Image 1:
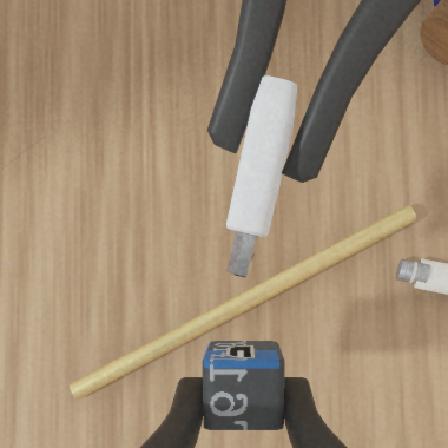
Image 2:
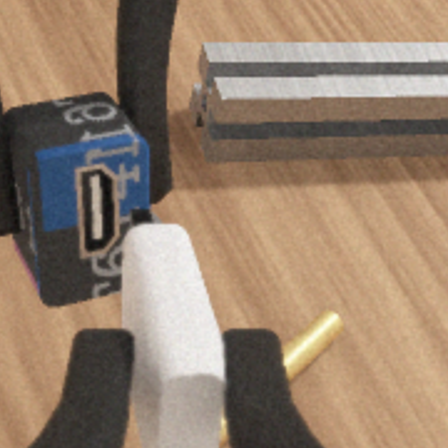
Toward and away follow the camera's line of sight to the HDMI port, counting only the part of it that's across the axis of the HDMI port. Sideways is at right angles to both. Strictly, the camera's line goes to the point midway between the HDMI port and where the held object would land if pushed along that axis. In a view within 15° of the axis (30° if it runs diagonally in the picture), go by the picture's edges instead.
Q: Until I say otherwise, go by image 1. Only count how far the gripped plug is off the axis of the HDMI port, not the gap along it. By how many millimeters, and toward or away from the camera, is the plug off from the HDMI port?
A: 4.2 mm toward the camera.

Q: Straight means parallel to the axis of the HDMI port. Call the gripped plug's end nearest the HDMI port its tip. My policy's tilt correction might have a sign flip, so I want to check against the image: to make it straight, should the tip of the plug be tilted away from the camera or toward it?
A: The tip should be tilted toward the camera.

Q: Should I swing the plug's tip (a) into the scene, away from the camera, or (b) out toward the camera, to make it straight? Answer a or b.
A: b

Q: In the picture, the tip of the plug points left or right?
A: left

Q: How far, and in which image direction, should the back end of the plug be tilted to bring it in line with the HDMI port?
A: 13° to the left
